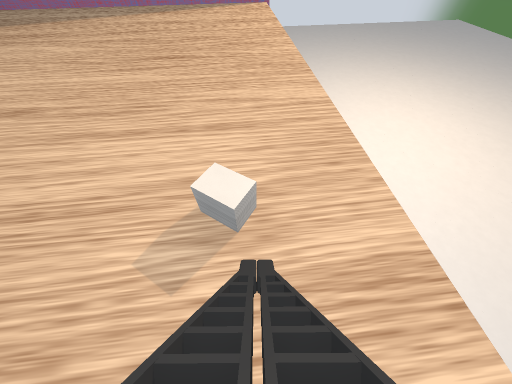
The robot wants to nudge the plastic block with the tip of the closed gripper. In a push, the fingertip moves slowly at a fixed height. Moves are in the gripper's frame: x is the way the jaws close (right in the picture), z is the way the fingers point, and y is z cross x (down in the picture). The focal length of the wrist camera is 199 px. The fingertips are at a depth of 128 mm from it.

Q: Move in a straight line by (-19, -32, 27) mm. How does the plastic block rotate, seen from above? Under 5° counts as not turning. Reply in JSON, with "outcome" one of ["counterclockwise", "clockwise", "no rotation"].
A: {"outcome": "no rotation"}

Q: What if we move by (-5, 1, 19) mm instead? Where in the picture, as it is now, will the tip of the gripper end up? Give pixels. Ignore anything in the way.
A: (249, 257)
